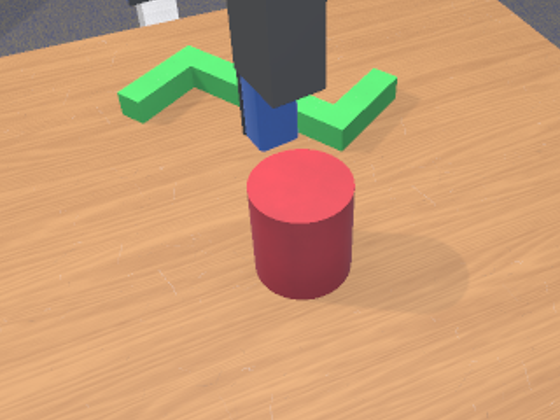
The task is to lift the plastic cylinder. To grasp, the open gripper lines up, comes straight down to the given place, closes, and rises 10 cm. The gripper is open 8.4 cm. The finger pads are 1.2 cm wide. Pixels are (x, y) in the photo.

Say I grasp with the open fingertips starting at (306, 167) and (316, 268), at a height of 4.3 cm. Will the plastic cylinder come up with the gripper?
Yes
